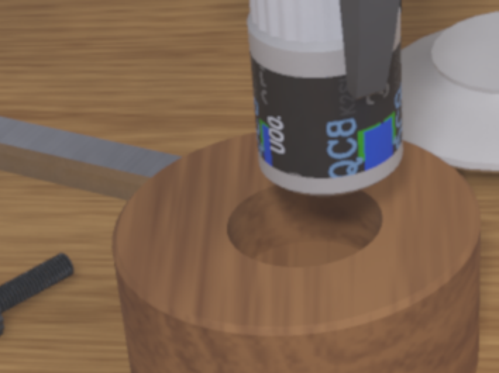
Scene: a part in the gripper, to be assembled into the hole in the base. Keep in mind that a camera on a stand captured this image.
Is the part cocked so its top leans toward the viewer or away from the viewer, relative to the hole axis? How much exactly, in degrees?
0°
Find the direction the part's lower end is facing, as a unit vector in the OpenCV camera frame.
[0.13, 0.73, 0.67]
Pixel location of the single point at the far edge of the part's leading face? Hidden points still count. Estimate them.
[328, 128]
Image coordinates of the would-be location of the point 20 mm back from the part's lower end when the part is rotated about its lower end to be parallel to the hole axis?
[327, 92]
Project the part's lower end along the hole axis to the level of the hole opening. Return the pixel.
[334, 227]
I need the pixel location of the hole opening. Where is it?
[304, 222]
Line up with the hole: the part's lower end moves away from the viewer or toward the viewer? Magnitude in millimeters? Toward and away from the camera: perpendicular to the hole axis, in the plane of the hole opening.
away, 3 mm
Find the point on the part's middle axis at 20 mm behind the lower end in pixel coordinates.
[327, 92]
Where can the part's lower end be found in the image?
[330, 161]
